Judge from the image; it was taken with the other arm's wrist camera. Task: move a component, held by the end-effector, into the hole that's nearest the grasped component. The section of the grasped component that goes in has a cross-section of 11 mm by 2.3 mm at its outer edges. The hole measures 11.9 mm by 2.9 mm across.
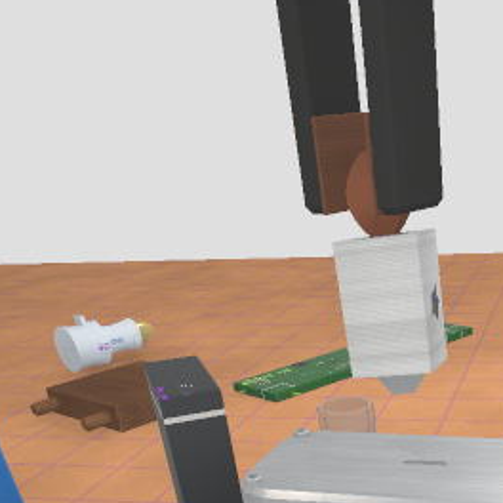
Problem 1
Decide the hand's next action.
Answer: Swing the component's top 4 degrees to the right and 5 degrees toward the viewer, pivoting on its lower end. Shift the component 4.0 mm to the right. Then push it straight in.
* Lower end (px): [404, 393]
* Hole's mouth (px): [424, 461]
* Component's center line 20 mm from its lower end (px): [393, 303]
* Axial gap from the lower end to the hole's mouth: 17.7 mm
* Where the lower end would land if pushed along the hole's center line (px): [408, 462]
